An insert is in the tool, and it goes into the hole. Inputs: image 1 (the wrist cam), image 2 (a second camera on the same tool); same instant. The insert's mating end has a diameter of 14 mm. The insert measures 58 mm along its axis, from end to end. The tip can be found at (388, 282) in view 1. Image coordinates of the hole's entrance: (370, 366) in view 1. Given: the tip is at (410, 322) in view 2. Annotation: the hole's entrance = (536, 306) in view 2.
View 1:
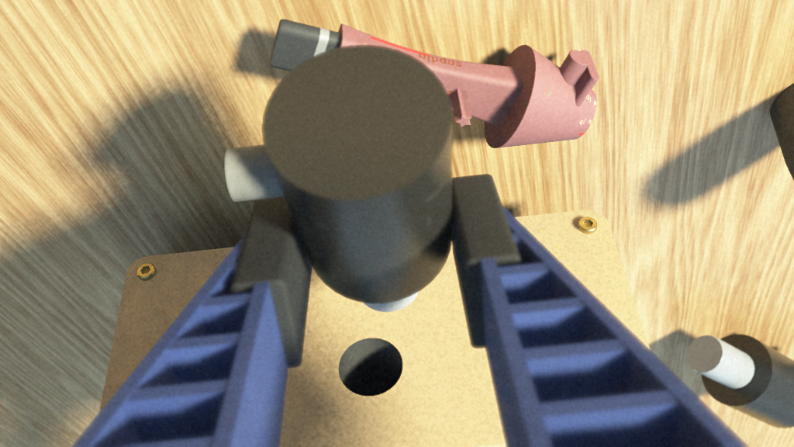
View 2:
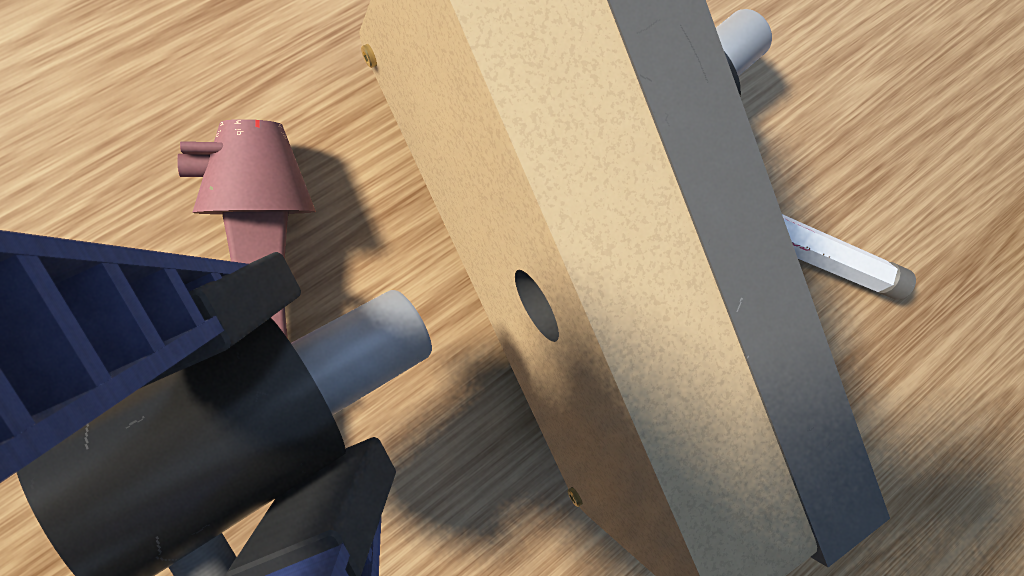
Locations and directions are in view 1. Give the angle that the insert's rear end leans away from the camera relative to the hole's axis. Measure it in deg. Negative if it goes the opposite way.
-11

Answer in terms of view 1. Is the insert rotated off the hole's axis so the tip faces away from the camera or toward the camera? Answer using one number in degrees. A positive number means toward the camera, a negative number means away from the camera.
-11

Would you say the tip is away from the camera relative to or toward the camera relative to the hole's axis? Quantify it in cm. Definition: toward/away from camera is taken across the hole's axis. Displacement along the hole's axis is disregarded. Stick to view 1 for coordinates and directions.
Away, 0.74 cm

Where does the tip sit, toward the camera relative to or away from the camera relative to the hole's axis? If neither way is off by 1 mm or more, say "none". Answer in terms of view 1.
Away
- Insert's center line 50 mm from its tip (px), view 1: (362, 147)
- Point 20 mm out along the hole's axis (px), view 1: (360, 319)
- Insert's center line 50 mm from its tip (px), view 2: (123, 486)
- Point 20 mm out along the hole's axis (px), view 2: (437, 359)
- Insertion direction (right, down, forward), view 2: [0.85, -0.45, 0.27]
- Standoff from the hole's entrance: 2.04 cm
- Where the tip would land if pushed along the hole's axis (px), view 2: (507, 272)
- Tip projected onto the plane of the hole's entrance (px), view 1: (395, 332)
